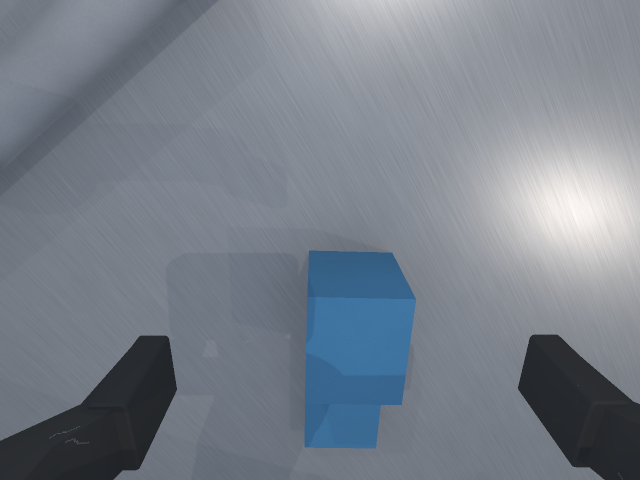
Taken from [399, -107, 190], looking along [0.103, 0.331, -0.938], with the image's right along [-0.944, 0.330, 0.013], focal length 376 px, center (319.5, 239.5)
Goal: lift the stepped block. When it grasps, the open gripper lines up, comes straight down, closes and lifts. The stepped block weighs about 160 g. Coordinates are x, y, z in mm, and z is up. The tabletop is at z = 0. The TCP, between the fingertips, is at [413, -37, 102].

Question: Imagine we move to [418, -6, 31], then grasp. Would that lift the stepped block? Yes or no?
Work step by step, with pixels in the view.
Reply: Open fingertips: [244, 321] and [447, 320]
Their height above the table: 31 mm
Way in: clear.
The fingers overlap it by 21 mm from their tips.
Width at the pads: 45 mm
Once gripped, the pads press on it head-on.
Weight: about 160 g
Center of mass: [349, 342], 20 mm horizontally from the middle of where it's gripped
The pads can hold that.
Answer: Yes

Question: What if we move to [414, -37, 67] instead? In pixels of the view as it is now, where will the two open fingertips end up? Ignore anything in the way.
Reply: [204, 302] and [471, 302]

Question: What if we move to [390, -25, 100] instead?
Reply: [264, 370] and [604, 369]

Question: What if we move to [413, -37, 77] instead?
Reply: [199, 316] and [485, 316]
